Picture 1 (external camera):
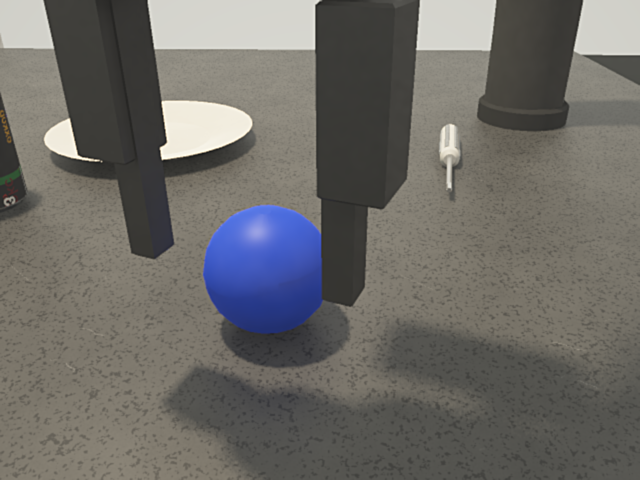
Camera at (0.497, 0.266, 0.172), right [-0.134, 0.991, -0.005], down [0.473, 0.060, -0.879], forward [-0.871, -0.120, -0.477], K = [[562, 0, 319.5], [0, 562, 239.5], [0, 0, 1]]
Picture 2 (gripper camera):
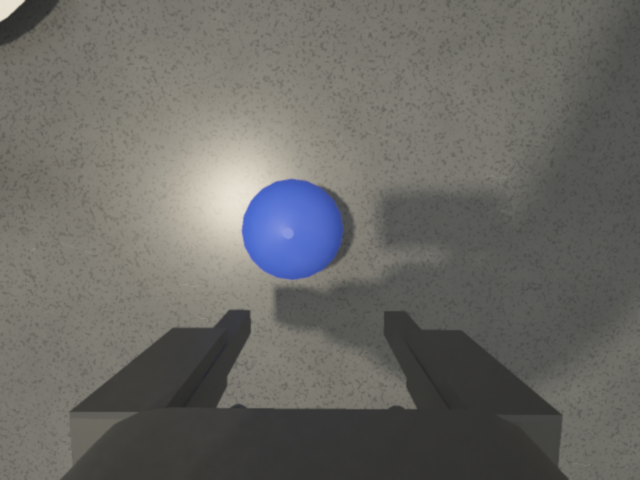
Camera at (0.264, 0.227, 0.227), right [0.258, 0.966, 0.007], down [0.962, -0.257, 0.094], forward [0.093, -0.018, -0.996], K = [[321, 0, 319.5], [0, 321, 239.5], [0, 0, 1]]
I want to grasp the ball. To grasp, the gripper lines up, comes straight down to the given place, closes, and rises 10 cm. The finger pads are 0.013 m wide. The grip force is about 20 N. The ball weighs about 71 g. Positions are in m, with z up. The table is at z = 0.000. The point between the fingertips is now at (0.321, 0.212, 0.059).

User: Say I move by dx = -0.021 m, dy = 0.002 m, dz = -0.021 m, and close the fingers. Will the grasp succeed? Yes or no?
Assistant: No

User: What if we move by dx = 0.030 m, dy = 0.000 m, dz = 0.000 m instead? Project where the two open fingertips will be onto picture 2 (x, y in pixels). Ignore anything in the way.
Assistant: (266, 371) and (396, 372)

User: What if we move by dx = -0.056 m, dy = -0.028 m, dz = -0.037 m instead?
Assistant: (196, 230) and (307, 231)

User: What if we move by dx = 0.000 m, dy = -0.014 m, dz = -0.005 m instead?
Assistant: (228, 324) and (356, 325)
